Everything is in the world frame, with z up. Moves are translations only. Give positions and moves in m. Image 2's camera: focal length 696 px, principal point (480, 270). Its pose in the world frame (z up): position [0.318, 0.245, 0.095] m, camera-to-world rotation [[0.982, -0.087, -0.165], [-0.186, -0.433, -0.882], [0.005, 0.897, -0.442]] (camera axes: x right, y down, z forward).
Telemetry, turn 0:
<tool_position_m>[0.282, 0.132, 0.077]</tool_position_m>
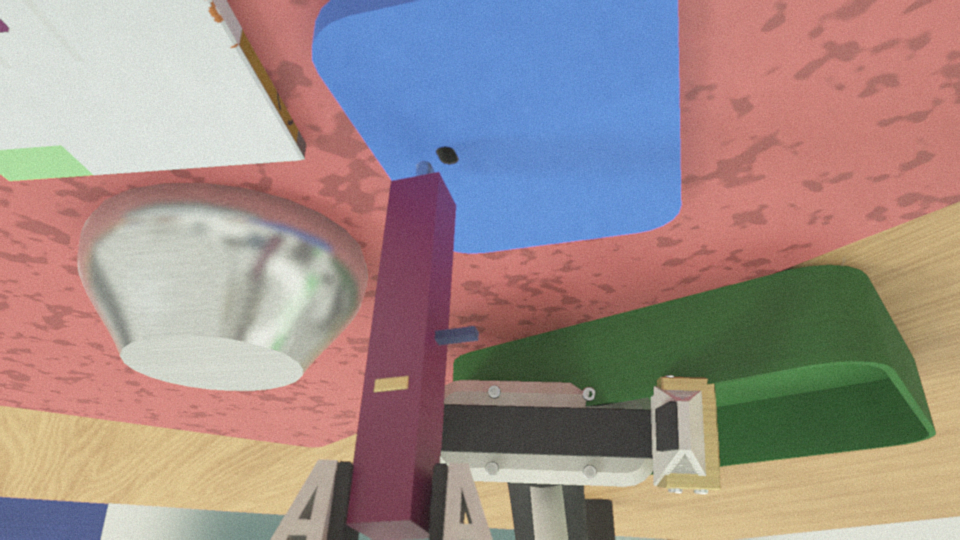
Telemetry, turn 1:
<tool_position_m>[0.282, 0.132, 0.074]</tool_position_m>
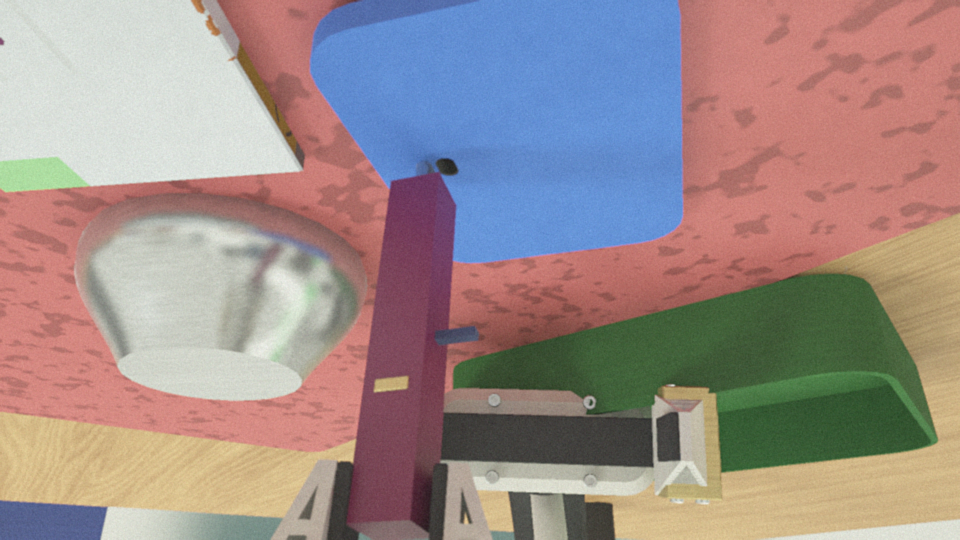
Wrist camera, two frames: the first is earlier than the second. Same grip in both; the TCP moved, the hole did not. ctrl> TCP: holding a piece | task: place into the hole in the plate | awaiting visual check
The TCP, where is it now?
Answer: [0.282, 0.132, 0.074]

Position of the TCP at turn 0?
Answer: [0.282, 0.132, 0.077]
